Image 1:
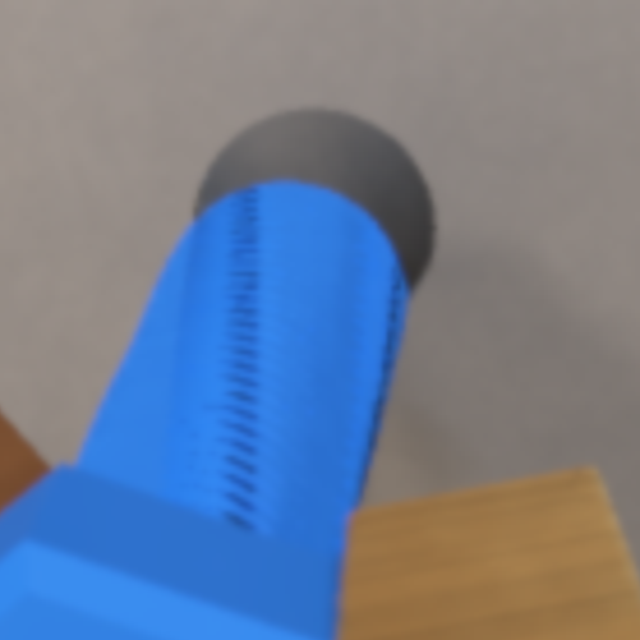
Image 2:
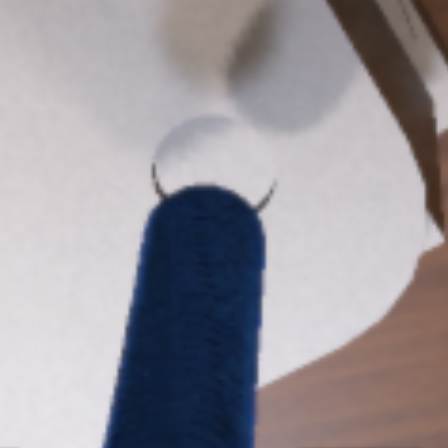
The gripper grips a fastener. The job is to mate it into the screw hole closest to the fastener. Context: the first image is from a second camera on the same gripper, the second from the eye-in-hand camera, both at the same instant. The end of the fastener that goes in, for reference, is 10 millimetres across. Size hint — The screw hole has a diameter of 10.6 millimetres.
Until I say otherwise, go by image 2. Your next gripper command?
It's lined up and straight, so slide it straight in.
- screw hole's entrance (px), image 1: [314, 228]
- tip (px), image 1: [286, 296]
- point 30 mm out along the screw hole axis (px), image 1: [257, 393]
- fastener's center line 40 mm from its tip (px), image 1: [179, 602]
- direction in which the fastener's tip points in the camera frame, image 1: [0.03, -0.21, 0.98]
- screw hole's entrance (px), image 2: [214, 173]
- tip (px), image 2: [205, 239]
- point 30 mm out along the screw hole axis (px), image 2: [189, 325]
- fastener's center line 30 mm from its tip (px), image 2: [184, 404]
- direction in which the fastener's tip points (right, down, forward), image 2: [-0.02, -0.37, 0.93]
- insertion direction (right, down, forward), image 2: [0.00, -0.40, 0.92]
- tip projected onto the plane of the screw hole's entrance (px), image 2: [215, 174]
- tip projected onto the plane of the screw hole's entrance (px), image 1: [311, 226]

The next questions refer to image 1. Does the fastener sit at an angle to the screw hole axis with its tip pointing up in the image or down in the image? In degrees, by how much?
up, 2 degrees

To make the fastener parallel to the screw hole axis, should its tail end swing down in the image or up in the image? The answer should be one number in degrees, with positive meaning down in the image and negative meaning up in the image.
-2
